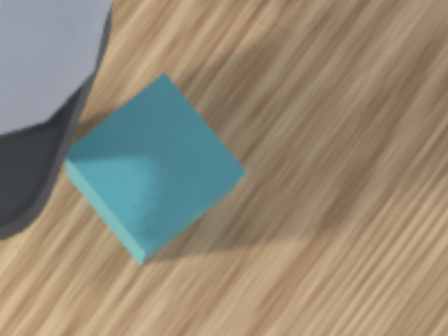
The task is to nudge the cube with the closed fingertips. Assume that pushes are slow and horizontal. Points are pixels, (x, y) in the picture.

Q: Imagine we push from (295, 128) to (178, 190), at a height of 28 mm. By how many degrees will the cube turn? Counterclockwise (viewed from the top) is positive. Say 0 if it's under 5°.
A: -30

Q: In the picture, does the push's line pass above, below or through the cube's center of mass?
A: Below it

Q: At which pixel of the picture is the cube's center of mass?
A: (151, 173)
